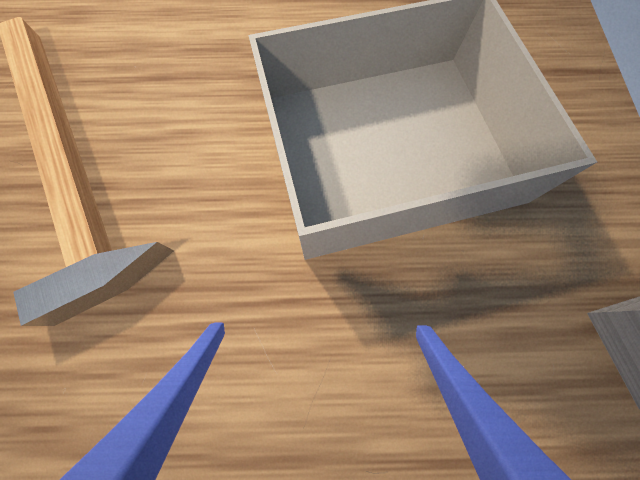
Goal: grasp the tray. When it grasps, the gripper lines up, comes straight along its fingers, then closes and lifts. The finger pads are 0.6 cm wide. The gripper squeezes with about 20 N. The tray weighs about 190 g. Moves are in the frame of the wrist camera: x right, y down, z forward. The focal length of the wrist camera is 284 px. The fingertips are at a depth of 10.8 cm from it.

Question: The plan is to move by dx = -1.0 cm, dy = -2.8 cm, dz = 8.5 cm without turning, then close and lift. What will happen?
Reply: It slips out as the fingers close.
